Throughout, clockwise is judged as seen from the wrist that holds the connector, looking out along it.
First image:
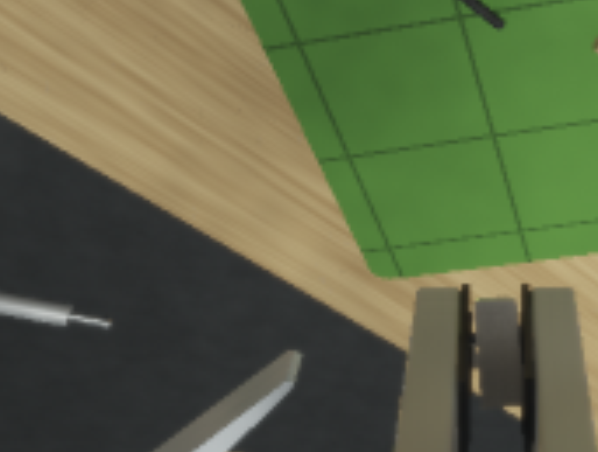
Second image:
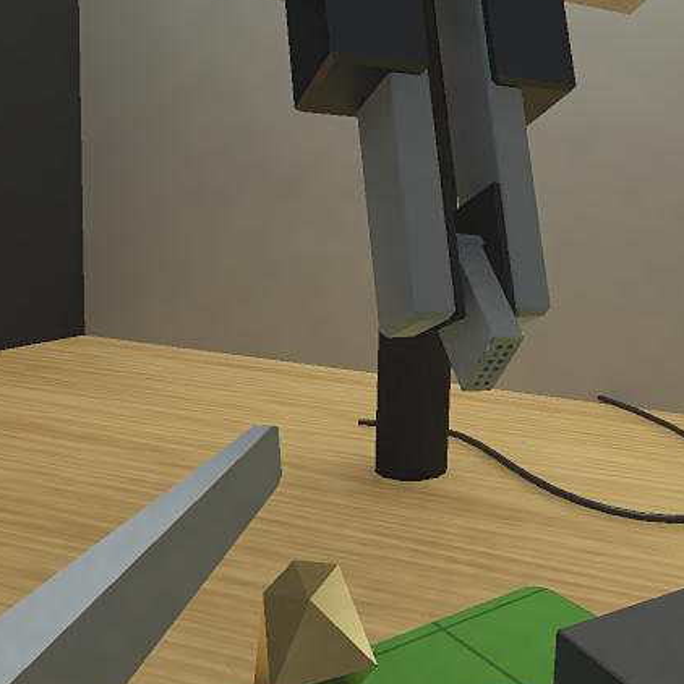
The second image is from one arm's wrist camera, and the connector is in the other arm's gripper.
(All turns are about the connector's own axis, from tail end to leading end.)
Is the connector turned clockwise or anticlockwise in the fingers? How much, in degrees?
4.8° anticlockwise
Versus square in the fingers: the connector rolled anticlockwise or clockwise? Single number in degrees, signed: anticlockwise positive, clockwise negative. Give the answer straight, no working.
4.8
